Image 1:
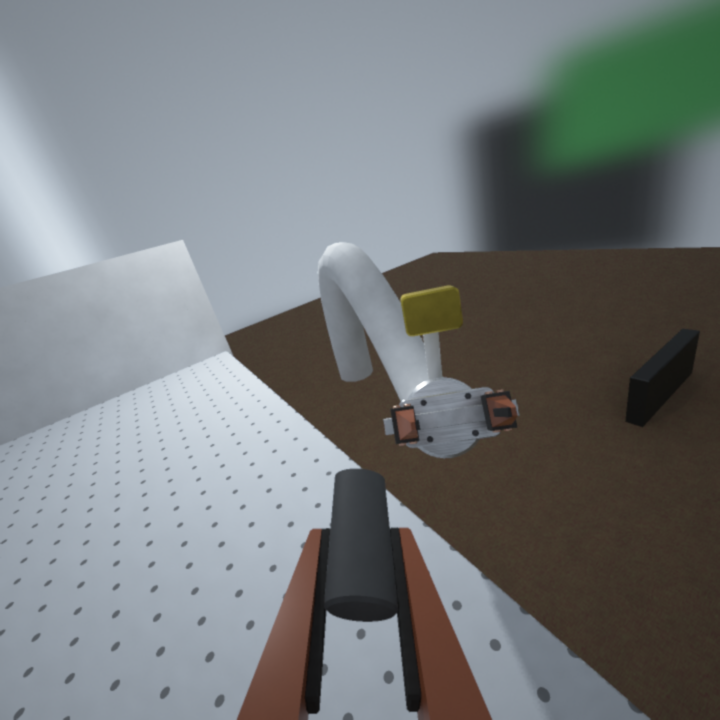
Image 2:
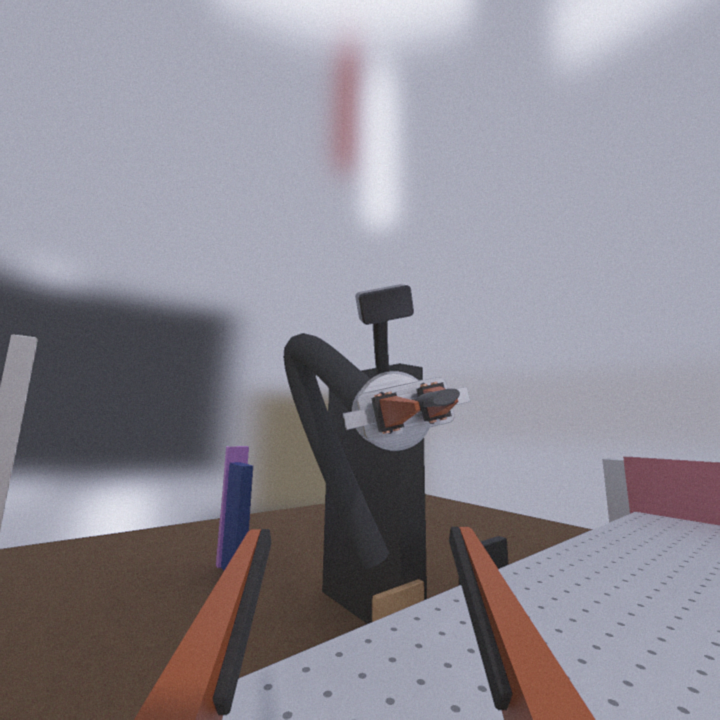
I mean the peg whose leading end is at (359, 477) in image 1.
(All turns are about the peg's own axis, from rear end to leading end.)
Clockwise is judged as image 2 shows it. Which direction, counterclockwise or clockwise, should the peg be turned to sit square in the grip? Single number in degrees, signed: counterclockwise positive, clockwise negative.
-8
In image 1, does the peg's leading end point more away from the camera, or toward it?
away
